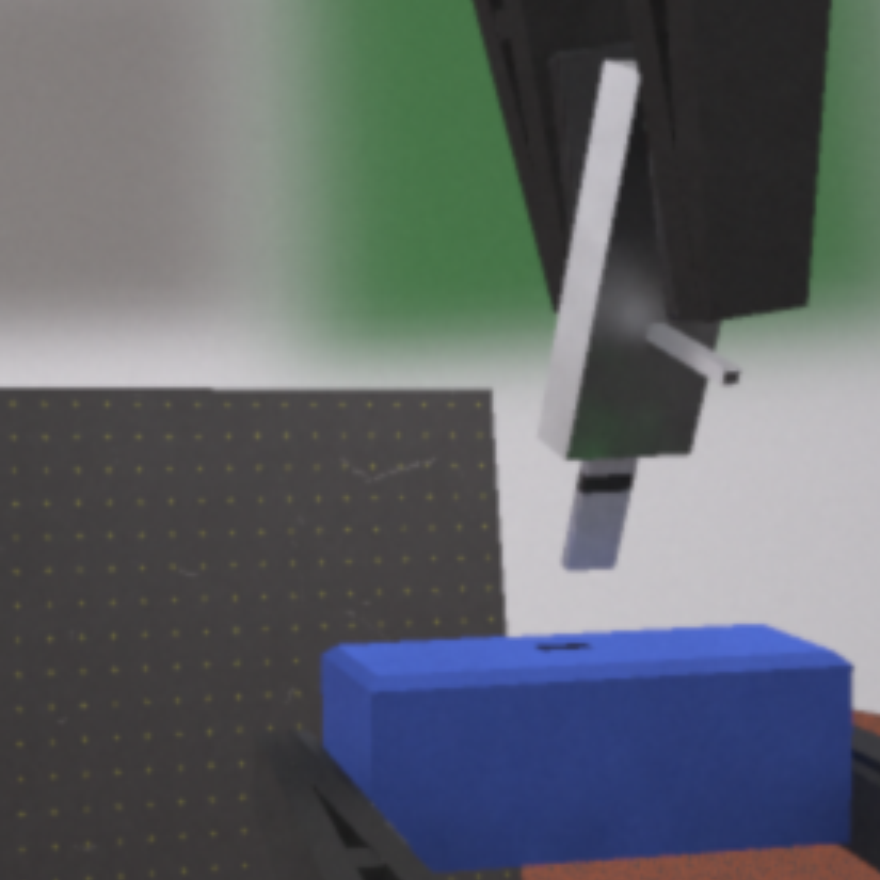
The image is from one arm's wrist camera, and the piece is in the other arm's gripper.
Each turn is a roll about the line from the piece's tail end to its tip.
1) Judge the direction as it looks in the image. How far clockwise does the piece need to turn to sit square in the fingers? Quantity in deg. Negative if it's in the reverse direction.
0
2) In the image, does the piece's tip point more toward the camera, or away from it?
Away
